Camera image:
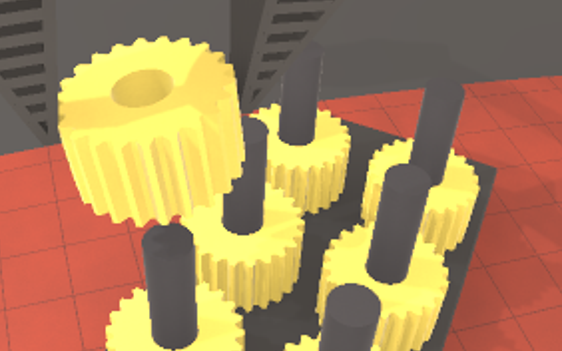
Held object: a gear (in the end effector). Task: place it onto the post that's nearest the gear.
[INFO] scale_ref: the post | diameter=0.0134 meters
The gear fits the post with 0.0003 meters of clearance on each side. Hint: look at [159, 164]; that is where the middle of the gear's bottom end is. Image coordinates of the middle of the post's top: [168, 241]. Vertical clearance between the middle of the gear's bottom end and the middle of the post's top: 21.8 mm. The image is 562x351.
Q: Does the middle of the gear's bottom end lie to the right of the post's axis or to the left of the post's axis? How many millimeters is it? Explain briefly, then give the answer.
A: Leading end at [159, 164], post at [168, 241]
Gap along the axis ≈ 21.8 mm
Pushed straight on, it lands at [164, 229]
Its miss has a component of 2.7 px to the left
Scale that way ≈ 3.96 px/mm
Offset = 2.7 / 3.96 = 0.7 mm
Answer: 0.7 mm left
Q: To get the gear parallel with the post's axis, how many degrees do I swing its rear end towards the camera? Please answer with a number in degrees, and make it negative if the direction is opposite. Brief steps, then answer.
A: If it were straight, the gear would be seen about 49° from end-on
It's seen about 49° from end-on
Its rear end leans 49 - 49 = 0°
Answer: 0
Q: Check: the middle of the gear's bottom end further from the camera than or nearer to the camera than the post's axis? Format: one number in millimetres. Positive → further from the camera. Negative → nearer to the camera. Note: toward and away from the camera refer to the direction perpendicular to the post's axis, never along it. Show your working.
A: Leading end at [159, 164], post at [168, 241]
Gap along the axis ≈ 21.8 mm
Pushed straight on, it lands at [164, 229]
Its miss has a component of 12.3 px further from the camera
Scale that way ≈ 2.85 px/mm
Offset = 12.3 / 2.85 = 4.3 mm
Answer: 4.3
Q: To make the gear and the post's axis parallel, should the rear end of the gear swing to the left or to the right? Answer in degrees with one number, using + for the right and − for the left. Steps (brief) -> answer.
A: Leading end at [159, 164]
20 mm back along its center line: [144, 97]
If it were straight, that would be at [155, 95]
The difference has a component of 11.2 px to the left
At about 4.61 px/mm, that's 11.2 / 4.61 = 2.4 mm
Its rear end leans asin(2.4 / 20) = 7° that way, so its leading end points to the right
Answer: 7
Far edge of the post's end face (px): [166, 222]
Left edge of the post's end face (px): [141, 243]
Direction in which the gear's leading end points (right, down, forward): [0.09, 0.59, 0.80]
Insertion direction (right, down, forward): [-0.03, 0.61, 0.79]
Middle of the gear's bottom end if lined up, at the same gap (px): [163, 176]
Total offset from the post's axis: 4.4 mm
